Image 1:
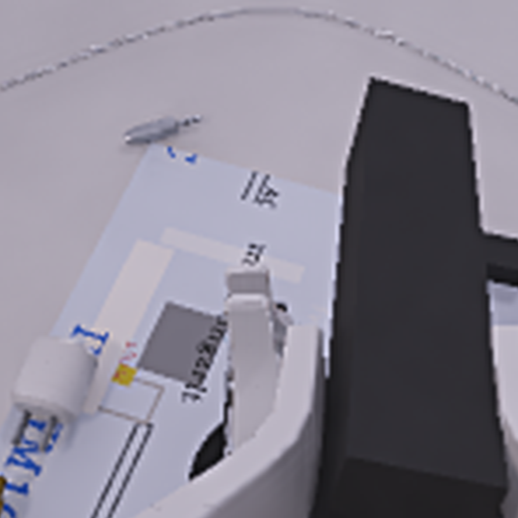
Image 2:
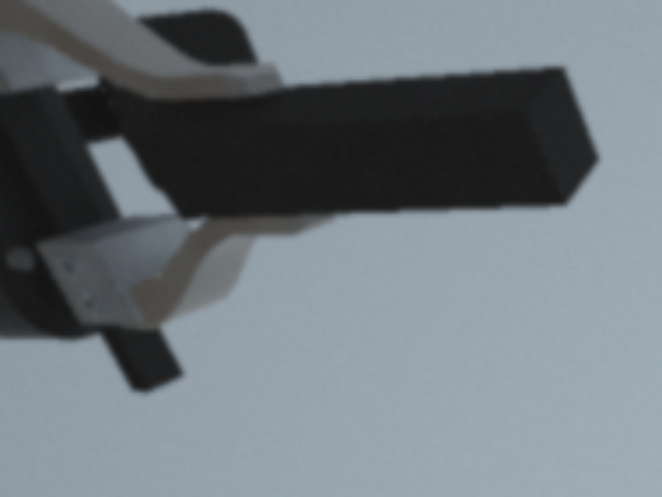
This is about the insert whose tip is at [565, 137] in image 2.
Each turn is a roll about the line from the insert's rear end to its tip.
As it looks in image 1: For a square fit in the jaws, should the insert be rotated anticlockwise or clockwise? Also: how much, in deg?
16.0° anticlockwise
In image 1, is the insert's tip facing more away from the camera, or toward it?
Away
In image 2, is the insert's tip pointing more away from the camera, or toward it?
Toward
